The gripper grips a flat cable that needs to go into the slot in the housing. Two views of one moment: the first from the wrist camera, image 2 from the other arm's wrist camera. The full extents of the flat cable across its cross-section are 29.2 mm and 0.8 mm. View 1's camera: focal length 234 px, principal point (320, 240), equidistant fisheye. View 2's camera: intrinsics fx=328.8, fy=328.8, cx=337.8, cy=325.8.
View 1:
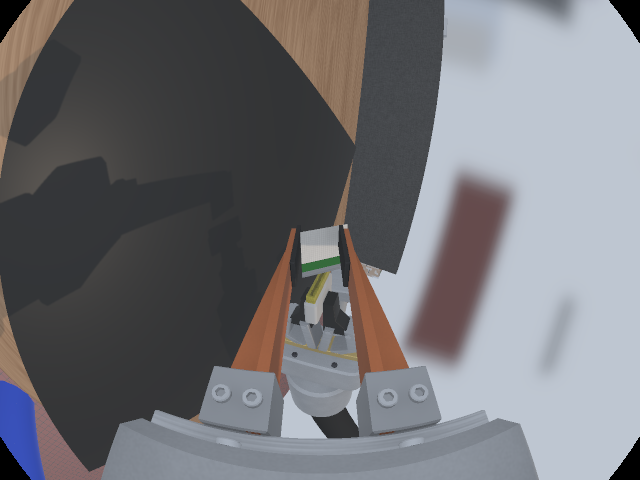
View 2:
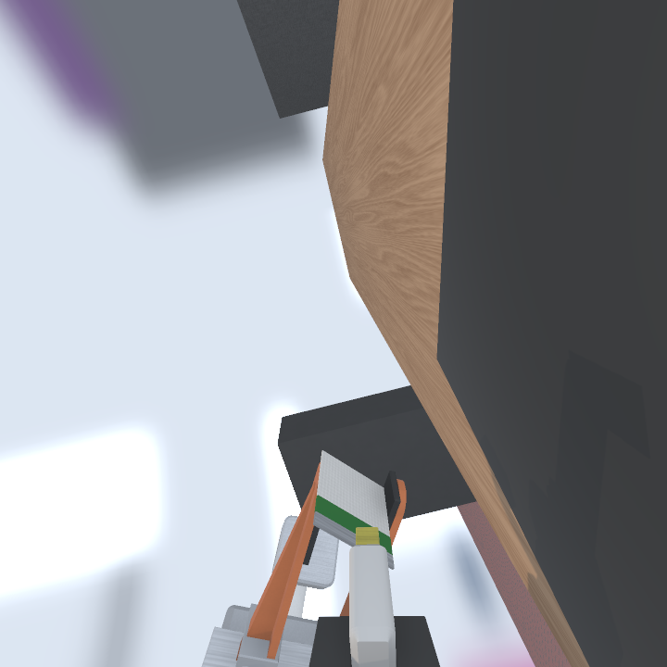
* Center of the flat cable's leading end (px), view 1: (324, 272)
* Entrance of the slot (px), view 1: (318, 280)
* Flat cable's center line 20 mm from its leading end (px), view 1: (324, 244)
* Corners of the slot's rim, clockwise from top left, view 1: (324, 267), (326, 267), (312, 295), (309, 295)
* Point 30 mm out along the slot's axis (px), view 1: (318, 240)
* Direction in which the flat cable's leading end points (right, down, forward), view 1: [0.00, 0.88, 0.47]
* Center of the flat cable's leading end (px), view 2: (354, 547)
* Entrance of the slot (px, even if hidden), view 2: (369, 573)
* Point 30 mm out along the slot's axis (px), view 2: (364, 487)
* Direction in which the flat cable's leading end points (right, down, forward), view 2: [-0.03, 0.33, -0.94]
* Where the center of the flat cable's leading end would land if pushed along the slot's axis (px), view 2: (355, 574)
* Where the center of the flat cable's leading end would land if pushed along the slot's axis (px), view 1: (324, 281)

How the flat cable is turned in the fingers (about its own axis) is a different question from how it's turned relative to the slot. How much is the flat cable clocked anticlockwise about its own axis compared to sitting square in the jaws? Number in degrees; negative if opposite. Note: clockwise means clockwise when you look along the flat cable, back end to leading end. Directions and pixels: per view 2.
22.2

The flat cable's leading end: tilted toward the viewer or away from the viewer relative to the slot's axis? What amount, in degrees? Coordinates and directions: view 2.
0.8° away

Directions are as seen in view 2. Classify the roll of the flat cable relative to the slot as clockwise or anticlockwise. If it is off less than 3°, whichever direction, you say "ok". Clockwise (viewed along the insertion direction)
Clockwise

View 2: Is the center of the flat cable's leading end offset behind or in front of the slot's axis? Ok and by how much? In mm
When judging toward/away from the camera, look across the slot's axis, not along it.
0 mm

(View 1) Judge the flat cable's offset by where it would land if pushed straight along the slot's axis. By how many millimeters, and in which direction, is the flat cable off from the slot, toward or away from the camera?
1 mm toward the camera

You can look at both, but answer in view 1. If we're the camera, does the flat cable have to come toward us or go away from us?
away from us

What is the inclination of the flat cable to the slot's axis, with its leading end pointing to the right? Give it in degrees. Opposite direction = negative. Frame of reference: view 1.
-0.5

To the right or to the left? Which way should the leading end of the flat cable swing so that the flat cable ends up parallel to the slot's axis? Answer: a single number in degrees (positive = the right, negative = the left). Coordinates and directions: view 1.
0.5
